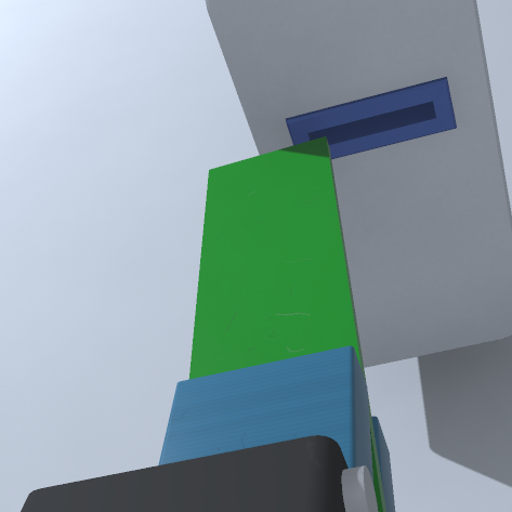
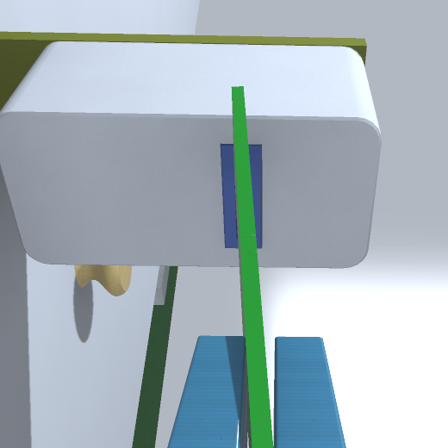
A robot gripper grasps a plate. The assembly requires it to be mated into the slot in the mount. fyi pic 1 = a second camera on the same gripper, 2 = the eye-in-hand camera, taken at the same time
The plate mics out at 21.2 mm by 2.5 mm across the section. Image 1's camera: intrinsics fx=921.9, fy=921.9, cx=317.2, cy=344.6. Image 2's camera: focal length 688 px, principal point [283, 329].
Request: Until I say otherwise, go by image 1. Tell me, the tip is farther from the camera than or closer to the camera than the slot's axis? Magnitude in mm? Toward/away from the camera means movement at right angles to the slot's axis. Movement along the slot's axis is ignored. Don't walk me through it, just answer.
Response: Farther, 4.9 mm
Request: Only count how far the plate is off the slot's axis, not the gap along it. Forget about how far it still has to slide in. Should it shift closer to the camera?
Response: Yes
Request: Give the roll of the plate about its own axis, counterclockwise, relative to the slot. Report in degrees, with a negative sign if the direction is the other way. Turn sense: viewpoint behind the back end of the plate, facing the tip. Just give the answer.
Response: 0
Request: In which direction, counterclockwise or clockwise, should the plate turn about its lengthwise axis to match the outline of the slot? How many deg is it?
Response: 0 deg
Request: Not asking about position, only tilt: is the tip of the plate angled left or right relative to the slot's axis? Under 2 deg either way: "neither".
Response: Left
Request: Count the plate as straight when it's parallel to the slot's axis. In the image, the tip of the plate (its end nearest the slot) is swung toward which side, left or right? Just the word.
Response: left
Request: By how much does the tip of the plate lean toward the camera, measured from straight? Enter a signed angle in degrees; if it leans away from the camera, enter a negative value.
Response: -5°
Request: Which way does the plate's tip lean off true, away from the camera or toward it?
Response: Away
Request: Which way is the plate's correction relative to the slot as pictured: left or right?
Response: Right
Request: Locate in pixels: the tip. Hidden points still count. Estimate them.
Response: [269, 159]
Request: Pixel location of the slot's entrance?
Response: [371, 125]
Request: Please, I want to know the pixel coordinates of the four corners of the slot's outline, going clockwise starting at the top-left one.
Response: [307, 133], [432, 101], [436, 118], [312, 149]
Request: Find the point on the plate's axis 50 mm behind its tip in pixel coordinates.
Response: [273, 322]
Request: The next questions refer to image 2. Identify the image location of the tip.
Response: [238, 132]
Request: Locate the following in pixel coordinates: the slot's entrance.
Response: [242, 200]
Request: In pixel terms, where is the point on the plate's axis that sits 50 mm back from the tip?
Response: [248, 284]
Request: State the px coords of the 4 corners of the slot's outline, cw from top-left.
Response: [234, 158], [248, 159], [249, 239], [236, 239]
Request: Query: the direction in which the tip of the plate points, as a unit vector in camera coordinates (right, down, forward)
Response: [-0.08, -0.71, 0.70]
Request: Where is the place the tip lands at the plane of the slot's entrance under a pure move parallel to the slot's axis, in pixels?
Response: [239, 128]
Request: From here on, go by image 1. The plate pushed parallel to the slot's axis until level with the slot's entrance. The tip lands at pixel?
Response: [269, 153]
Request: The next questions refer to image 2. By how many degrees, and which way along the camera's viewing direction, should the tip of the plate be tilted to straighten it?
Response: 3° away from the camera
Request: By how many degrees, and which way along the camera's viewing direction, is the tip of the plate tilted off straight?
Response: 3° toward the camera
